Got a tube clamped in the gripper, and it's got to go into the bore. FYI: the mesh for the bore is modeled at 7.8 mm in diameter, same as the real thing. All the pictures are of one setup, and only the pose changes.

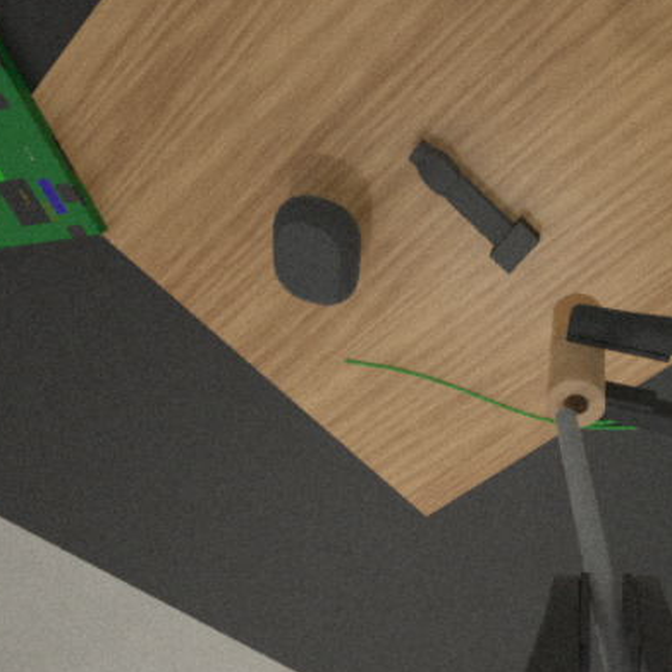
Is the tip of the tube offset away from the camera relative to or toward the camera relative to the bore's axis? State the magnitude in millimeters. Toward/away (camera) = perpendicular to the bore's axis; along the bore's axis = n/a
2 mm away

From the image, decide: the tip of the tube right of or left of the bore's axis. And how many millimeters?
3 mm left

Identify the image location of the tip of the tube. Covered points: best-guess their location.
[565, 417]

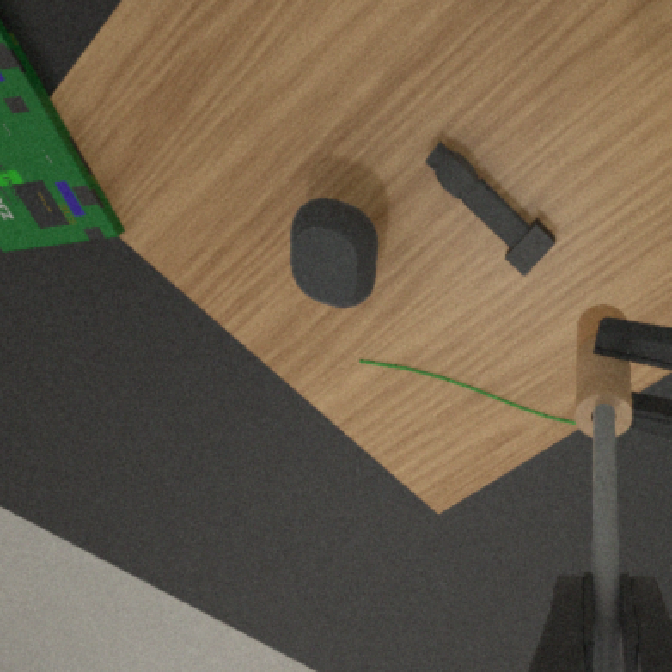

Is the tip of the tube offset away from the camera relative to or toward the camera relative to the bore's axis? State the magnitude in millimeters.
4 mm toward

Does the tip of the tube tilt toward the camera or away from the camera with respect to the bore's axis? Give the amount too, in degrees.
0.4° toward

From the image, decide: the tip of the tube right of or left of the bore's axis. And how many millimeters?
0 mm

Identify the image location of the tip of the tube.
[604, 412]

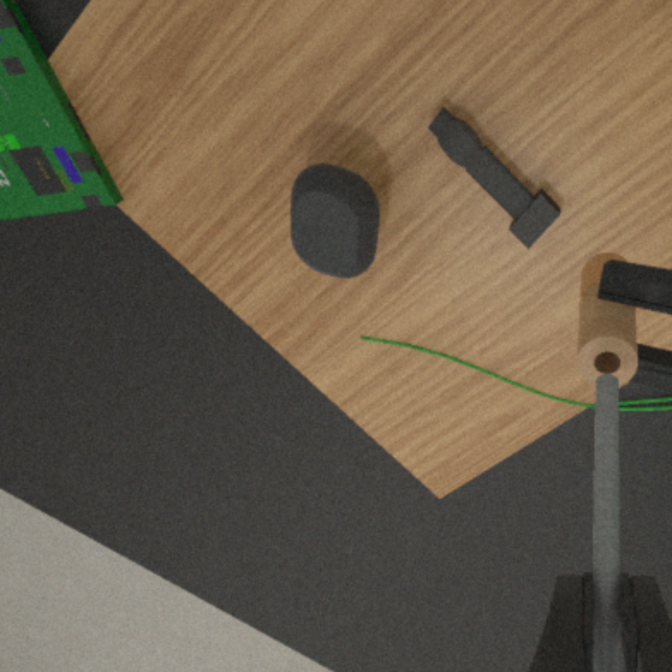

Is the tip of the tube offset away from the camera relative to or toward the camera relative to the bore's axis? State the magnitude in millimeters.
0 mm

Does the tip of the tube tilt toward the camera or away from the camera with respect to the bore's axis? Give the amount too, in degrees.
12.5° toward

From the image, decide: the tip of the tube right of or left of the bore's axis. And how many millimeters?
0 mm

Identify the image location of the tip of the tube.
[607, 381]

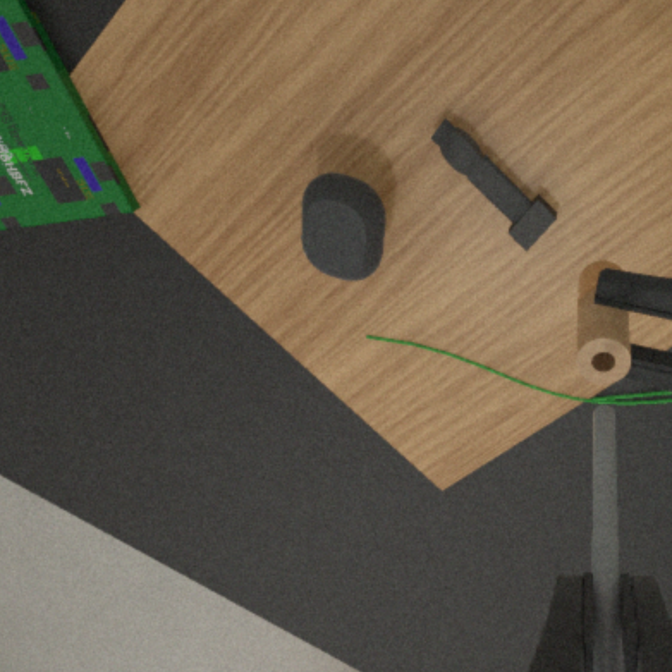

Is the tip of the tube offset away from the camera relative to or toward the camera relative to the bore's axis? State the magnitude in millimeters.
0 mm

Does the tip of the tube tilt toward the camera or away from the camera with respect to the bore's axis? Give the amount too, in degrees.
0.0°

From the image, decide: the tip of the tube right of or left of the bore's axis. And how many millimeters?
0 mm

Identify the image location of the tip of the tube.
[604, 413]

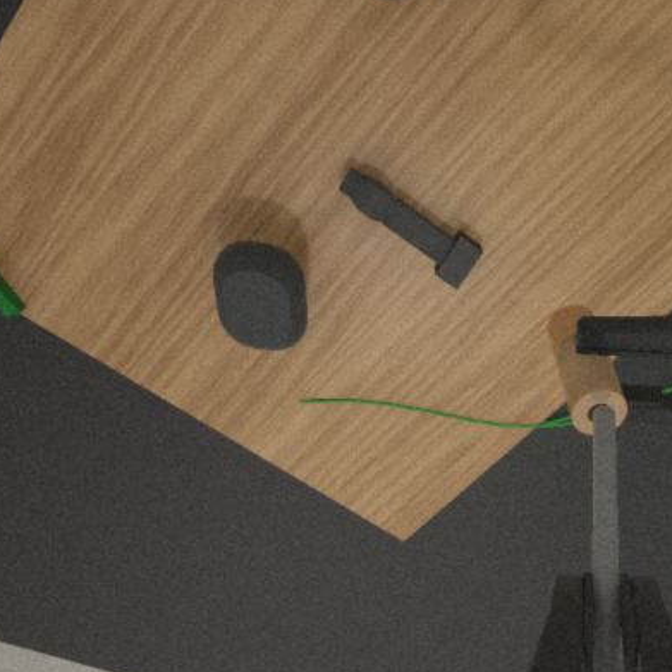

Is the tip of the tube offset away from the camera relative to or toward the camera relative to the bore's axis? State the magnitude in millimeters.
6 mm toward

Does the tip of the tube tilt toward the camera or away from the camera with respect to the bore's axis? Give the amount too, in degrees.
3.2° away

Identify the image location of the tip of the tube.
[604, 413]

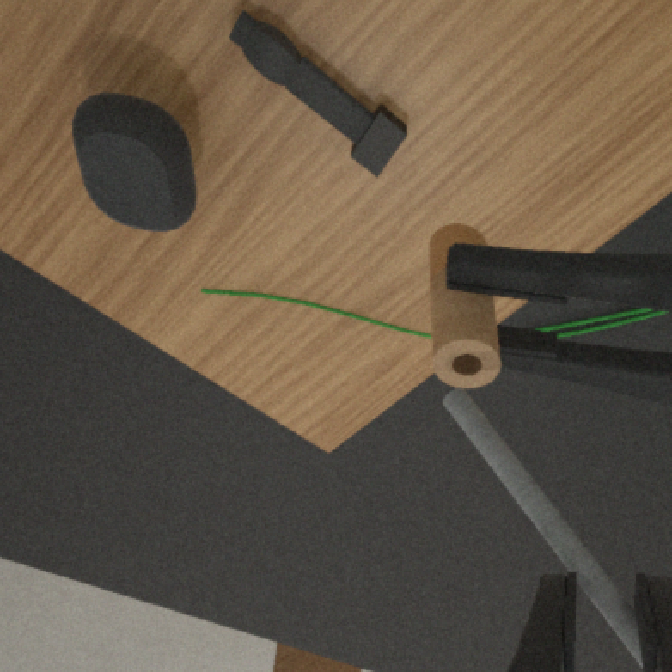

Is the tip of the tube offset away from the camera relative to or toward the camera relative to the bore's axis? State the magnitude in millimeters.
2 mm away

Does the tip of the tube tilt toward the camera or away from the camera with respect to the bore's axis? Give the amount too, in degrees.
9.3° toward

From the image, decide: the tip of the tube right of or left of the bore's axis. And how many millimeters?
4 mm left

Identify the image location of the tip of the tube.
[454, 397]

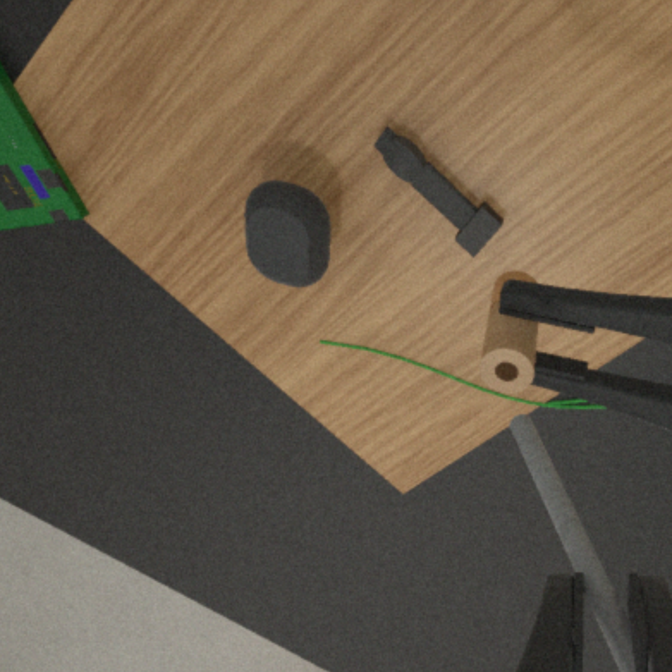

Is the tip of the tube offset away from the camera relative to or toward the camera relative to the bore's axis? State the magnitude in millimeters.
5 mm toward

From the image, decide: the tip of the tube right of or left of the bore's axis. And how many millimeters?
6 mm right

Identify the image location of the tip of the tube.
[520, 422]

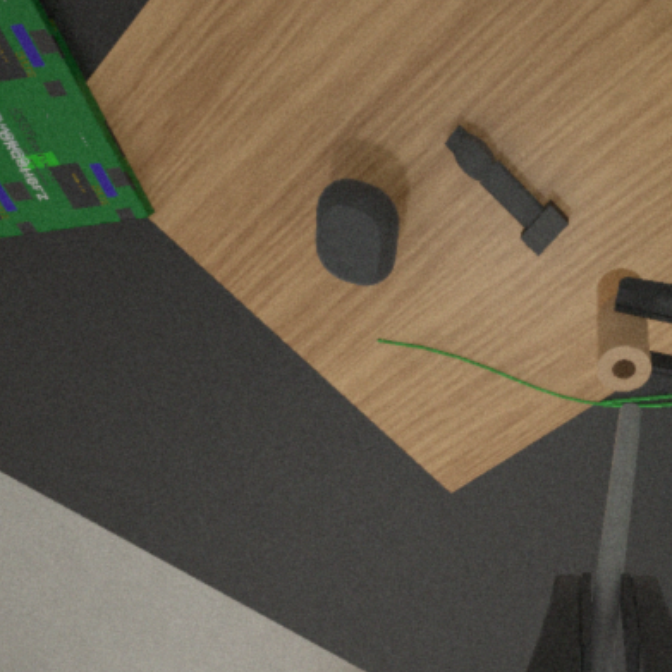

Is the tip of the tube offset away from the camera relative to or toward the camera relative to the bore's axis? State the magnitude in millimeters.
4 mm toward

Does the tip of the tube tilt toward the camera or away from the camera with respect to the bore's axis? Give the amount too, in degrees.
0.7° toward

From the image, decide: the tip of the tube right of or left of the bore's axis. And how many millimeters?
1 mm right

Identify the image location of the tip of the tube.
[630, 411]
